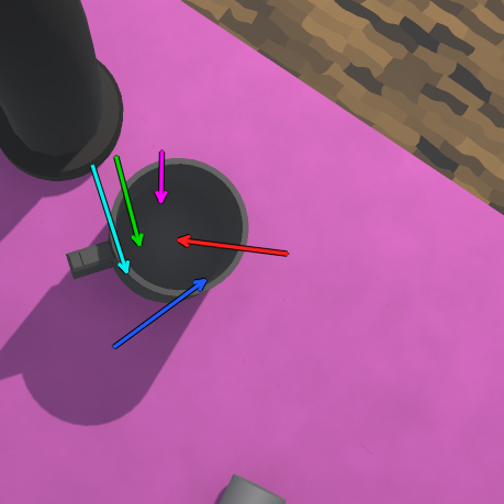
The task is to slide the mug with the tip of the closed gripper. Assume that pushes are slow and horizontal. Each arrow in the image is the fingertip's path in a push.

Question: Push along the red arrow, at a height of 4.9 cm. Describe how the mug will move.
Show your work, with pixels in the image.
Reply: The push goes from [286, 253] to [179, 240].
In the image, it goes mostly left.
The center of mass is at [163, 239].
The push's line passes through the center of mass.
Pushing left, through the center of mass, slides it with almost no turn.
Answer: It slides along with almost no turn.
